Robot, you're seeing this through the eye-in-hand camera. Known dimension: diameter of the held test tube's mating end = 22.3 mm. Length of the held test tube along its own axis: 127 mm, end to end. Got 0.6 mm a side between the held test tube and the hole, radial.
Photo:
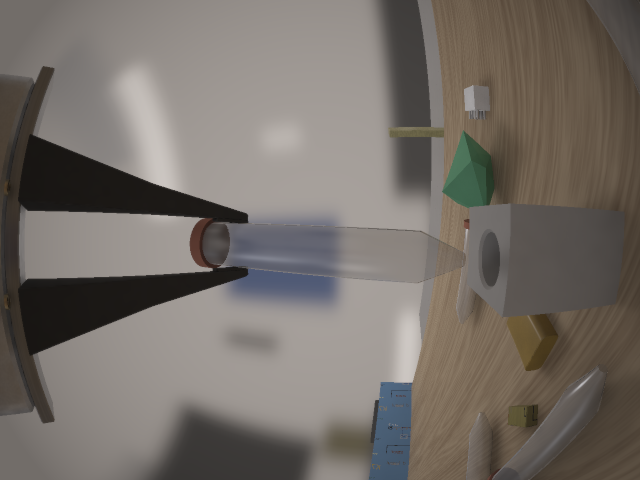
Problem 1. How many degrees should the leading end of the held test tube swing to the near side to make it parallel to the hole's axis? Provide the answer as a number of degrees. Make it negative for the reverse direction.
-1
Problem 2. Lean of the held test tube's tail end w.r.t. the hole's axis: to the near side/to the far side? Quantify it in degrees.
Far side, 1 degree
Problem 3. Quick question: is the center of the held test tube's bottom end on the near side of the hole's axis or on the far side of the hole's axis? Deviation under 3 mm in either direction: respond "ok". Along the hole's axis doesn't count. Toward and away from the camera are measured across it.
ok
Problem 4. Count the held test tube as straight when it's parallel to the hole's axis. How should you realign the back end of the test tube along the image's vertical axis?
Tilt it down
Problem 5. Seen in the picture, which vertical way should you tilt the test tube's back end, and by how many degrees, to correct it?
Down, 3°
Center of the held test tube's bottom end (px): (464, 259)
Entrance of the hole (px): (488, 259)
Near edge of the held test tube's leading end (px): (465, 259)
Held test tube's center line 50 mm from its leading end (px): (349, 252)
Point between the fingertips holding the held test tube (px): (245, 244)
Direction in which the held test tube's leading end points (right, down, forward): [0.96, 0.06, -0.26]
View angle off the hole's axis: 68 degrees
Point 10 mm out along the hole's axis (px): (467, 259)
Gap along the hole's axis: 11 mm
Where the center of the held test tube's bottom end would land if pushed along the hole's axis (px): (487, 259)
